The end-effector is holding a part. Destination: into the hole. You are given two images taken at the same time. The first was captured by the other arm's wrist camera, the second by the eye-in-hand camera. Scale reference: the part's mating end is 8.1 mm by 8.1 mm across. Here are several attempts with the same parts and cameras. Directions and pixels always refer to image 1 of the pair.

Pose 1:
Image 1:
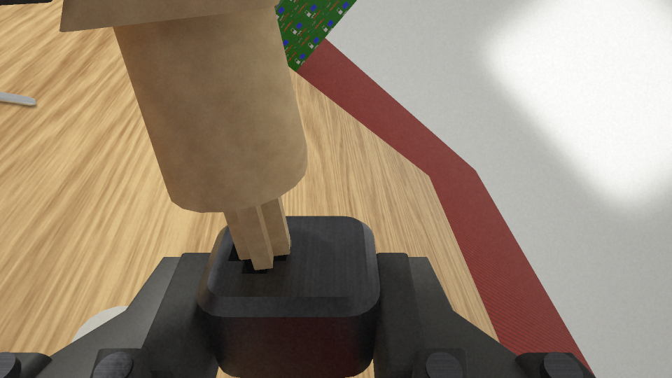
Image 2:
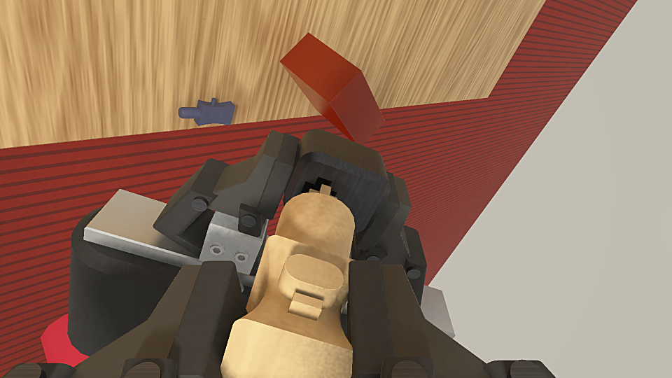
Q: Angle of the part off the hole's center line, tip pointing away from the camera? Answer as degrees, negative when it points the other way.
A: -2
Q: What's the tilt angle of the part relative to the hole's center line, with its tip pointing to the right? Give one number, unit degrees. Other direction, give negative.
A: 5
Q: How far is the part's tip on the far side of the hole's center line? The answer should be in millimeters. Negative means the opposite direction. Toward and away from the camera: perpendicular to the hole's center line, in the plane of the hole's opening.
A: -0.9

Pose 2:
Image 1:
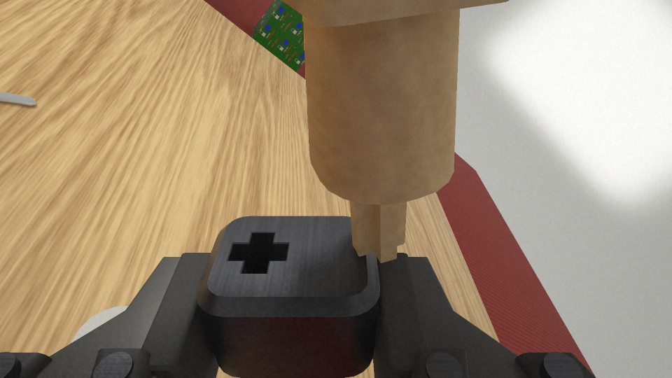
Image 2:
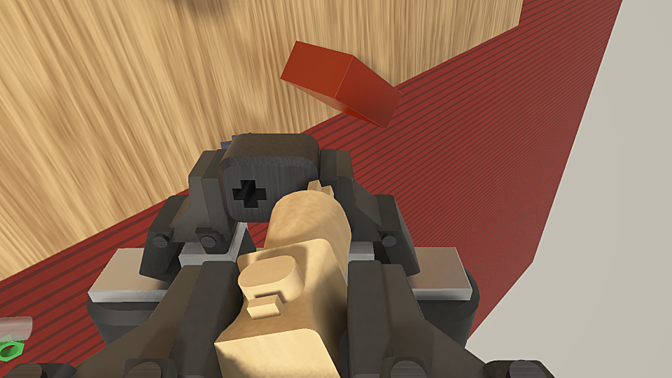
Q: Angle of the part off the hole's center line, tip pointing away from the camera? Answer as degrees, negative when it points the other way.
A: 0
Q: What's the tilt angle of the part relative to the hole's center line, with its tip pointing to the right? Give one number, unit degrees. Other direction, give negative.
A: 4

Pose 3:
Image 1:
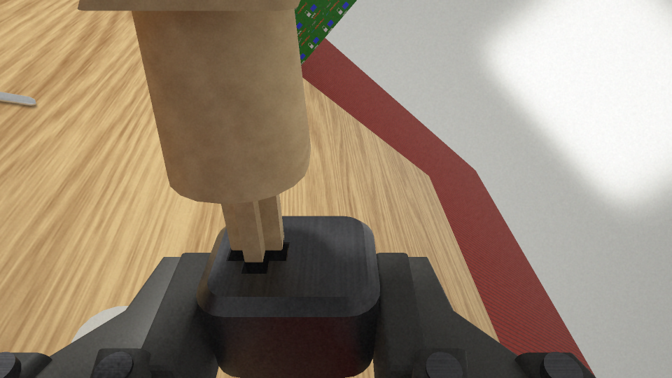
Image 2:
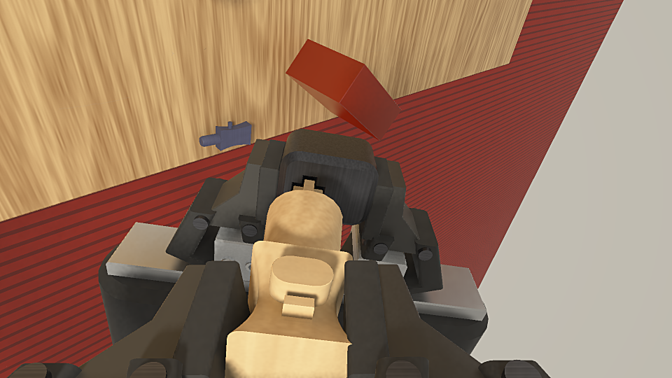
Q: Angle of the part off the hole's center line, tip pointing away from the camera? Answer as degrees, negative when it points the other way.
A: 0
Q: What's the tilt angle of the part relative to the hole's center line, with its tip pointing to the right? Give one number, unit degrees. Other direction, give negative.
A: 0
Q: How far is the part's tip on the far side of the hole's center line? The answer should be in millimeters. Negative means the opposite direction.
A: 0.3

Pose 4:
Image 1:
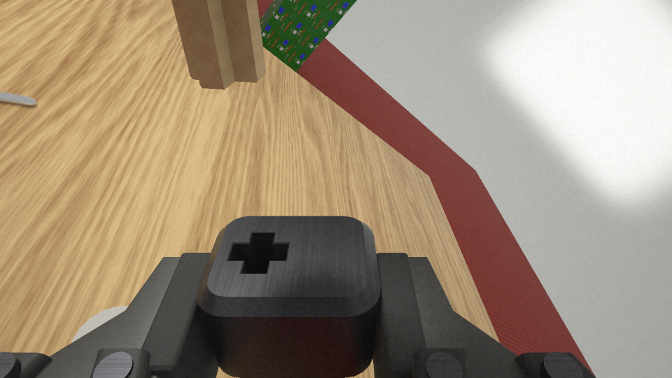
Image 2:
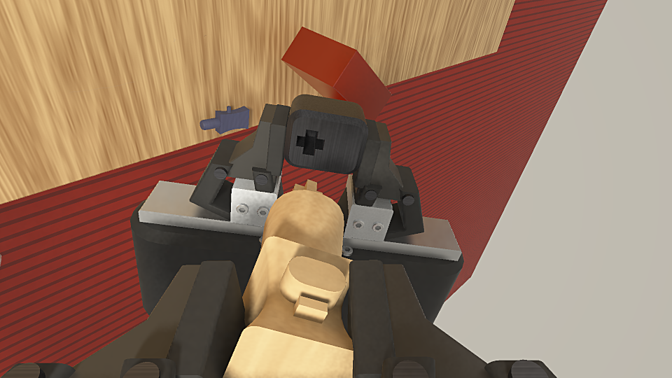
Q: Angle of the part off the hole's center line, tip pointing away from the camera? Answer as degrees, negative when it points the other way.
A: -1
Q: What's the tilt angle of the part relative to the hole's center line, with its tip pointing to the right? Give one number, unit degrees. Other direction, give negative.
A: 1
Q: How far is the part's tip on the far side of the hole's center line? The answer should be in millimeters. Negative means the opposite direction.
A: -1.5

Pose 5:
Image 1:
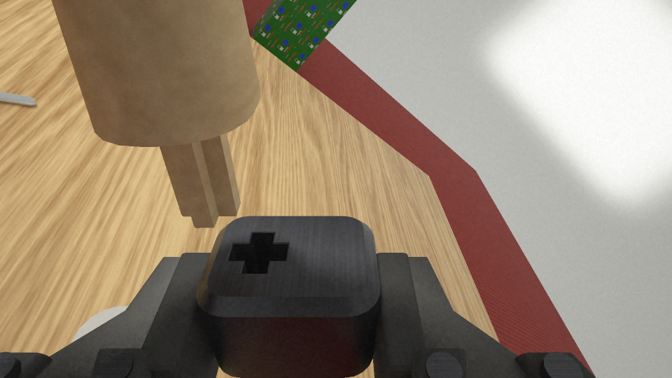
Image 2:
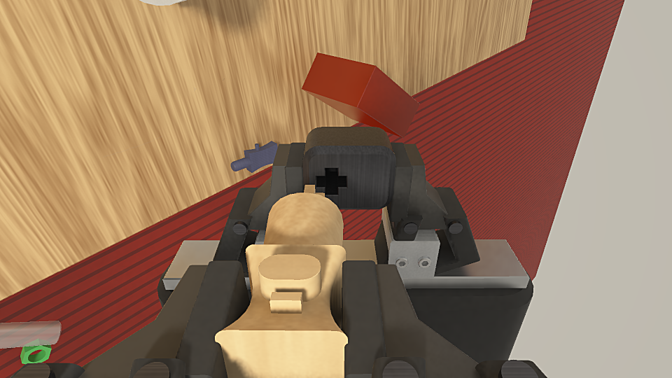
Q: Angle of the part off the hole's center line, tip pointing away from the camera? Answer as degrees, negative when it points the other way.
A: 0
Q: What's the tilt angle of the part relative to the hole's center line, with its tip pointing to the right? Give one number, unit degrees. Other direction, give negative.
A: 1
